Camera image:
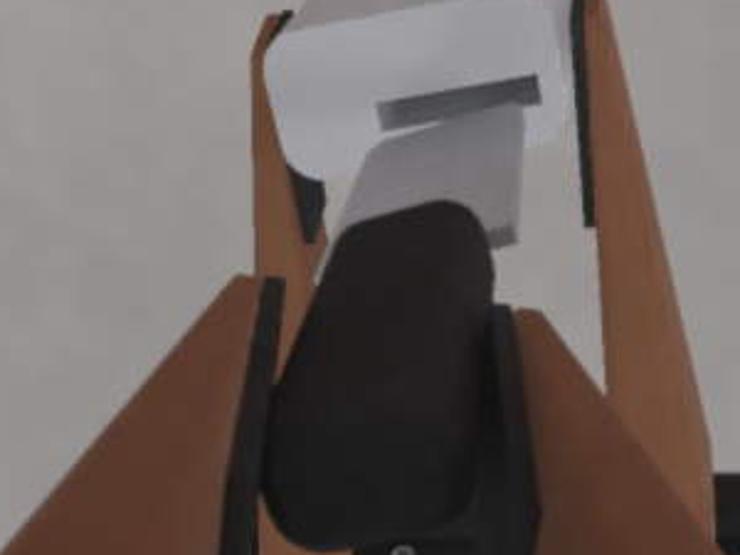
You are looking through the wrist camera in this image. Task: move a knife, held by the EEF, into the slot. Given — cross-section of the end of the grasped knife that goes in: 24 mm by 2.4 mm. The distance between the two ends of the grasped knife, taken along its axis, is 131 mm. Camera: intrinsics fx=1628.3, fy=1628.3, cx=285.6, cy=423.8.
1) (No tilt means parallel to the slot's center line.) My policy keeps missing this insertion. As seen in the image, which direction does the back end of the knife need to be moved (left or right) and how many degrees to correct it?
Left, 2 degrees
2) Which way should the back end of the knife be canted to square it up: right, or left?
It should be canted left.
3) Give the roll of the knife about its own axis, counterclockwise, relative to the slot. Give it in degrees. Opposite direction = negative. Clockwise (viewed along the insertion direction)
5
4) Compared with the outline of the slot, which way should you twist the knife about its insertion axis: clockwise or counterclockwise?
Twist it clockwise.
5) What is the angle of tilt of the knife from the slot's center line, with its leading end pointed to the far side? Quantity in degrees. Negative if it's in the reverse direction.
7
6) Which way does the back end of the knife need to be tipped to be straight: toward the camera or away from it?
The back end needs to be tipped away from the camera.
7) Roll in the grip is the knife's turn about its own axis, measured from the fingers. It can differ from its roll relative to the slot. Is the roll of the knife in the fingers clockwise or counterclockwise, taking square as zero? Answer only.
Counterclockwise
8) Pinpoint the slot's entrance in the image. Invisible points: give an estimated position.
(457, 103)
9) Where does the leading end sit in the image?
(448, 124)
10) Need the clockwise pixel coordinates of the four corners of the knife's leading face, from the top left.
(383, 140), (513, 101), (515, 109), (385, 147)
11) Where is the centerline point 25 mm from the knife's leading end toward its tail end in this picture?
(438, 164)
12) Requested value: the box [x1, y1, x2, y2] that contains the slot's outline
[375, 73, 542, 132]
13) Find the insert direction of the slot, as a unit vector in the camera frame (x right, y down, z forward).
[0.22, -0.47, 0.85]
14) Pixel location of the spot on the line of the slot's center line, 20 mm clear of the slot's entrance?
(441, 144)
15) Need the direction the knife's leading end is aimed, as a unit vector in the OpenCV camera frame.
[0.15, -0.39, 0.91]
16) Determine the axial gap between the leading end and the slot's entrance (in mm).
11.0
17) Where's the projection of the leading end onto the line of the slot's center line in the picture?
(448, 125)
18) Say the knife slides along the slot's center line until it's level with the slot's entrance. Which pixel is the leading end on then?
(457, 103)
